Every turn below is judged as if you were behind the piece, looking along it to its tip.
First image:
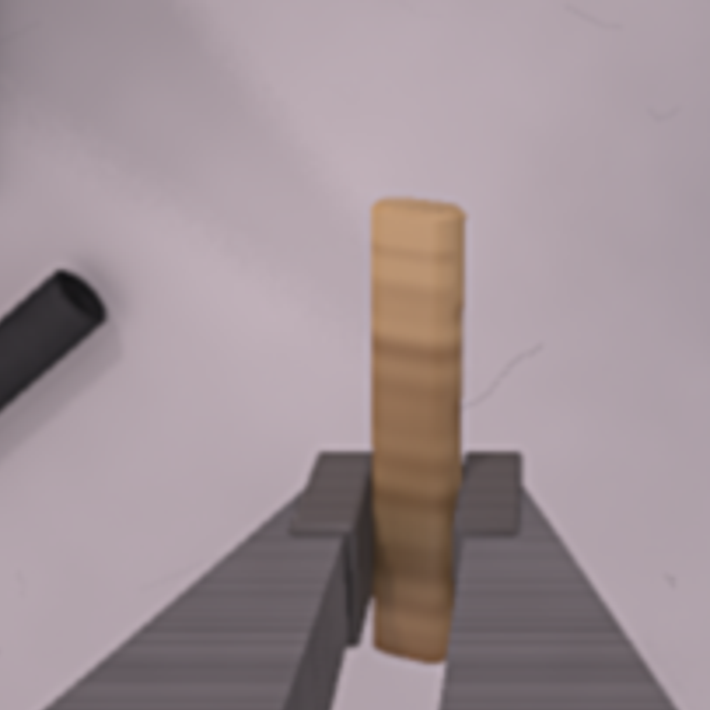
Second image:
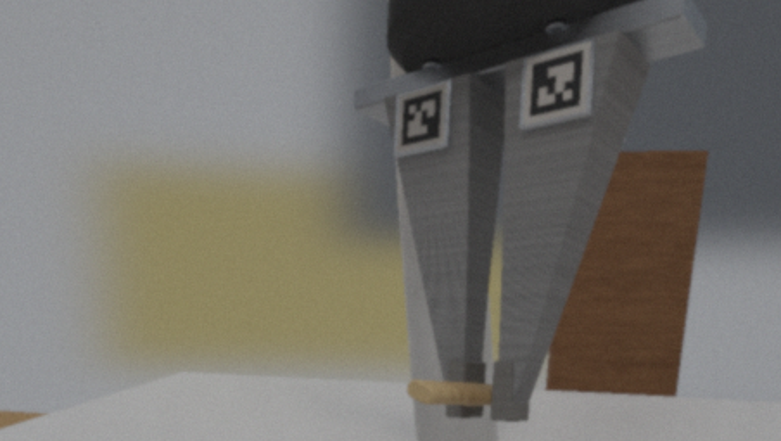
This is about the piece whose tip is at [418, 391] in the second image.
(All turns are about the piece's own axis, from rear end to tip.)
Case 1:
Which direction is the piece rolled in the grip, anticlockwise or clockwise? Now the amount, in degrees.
anticlockwise, 19°
